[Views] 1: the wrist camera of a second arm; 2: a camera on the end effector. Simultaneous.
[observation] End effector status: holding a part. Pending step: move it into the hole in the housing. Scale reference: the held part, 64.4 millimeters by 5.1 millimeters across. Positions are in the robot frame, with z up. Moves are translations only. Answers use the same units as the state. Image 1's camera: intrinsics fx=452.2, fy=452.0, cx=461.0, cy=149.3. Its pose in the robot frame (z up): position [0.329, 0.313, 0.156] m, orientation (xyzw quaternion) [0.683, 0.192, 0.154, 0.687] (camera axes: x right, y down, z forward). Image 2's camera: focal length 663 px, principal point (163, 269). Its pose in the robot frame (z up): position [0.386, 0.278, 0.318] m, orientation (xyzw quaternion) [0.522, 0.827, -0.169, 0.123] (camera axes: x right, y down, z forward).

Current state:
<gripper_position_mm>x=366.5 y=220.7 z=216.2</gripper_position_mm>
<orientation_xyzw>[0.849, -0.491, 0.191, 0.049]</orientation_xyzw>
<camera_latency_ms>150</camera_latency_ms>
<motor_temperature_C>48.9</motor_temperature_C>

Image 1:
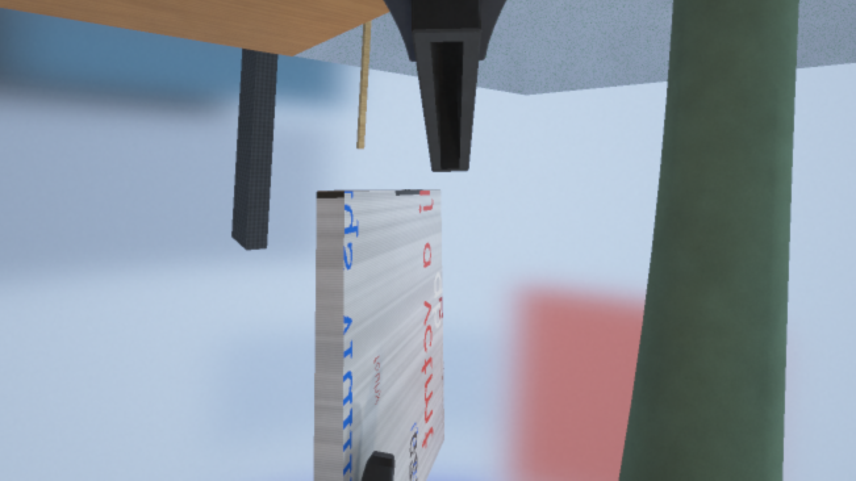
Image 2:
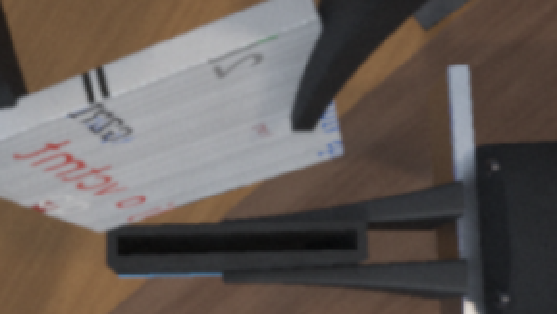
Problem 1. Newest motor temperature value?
48.9 C
